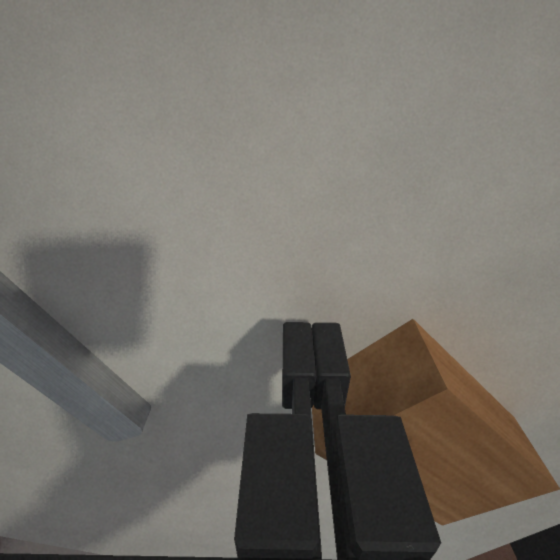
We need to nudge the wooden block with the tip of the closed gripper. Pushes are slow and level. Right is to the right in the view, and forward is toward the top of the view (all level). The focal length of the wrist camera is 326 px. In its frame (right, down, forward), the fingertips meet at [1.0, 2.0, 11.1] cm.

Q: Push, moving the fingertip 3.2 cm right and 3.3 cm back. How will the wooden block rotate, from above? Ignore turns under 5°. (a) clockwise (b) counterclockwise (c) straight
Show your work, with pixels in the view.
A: The push goes from [310, 339] to [387, 400].
In the view, it goes mostly right.
The center of mass is at [429, 433]. Projected to the push's height, it's at [427, 429].
The push's line passes through the center of mass.
Pushing right, through the center of mass, slides it with almost no turn.
Answer: c
